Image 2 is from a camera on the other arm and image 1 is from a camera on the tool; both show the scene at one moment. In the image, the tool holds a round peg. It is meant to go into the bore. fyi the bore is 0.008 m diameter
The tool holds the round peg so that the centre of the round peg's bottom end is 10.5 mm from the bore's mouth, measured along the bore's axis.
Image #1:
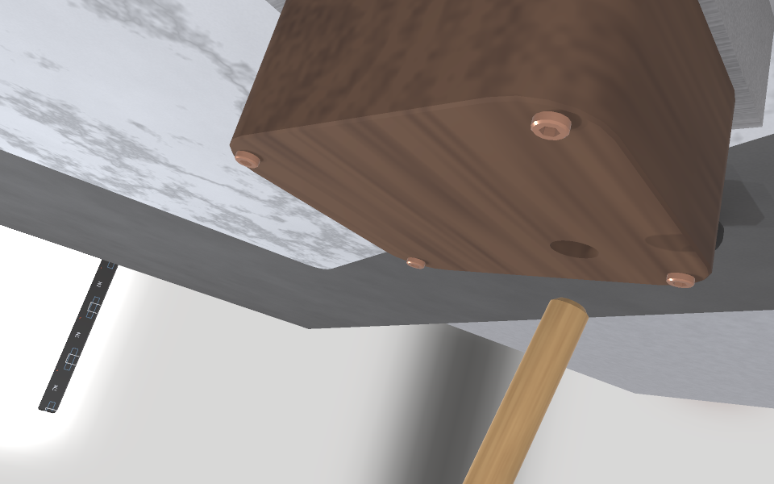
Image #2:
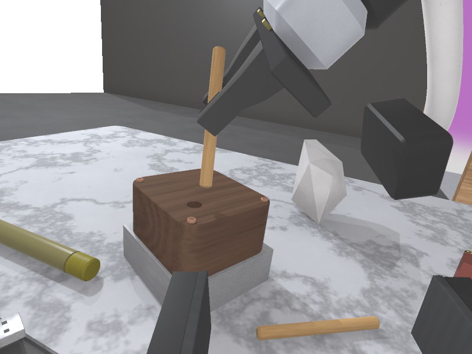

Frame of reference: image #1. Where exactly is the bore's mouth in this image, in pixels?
(574, 249)
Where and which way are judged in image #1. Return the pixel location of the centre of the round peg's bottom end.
(571, 304)
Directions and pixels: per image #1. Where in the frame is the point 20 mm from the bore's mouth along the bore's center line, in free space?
(550, 366)
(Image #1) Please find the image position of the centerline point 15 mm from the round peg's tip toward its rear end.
(530, 392)
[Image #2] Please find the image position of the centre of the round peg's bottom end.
(205, 187)
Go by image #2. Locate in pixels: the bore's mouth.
(194, 204)
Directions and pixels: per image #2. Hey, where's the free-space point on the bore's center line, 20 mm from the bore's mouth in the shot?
(197, 168)
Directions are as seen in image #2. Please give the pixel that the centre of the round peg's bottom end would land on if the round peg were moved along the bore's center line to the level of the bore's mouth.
(203, 205)
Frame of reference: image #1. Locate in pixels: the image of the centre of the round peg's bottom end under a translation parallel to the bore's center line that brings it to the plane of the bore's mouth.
(584, 241)
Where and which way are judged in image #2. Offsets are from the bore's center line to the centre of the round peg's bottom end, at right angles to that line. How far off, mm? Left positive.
-4.9 mm
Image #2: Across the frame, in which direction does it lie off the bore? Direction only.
right
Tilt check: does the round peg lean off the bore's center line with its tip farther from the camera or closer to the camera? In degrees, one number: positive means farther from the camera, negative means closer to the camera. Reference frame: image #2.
-13
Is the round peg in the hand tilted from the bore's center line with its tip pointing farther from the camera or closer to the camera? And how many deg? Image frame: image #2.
13° closer
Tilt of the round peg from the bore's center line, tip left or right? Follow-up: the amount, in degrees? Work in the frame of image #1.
12° right
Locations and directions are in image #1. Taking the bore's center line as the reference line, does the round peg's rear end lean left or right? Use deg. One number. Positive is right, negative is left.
-12
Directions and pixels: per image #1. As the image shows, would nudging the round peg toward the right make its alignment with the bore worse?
Yes
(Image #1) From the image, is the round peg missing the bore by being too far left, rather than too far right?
No
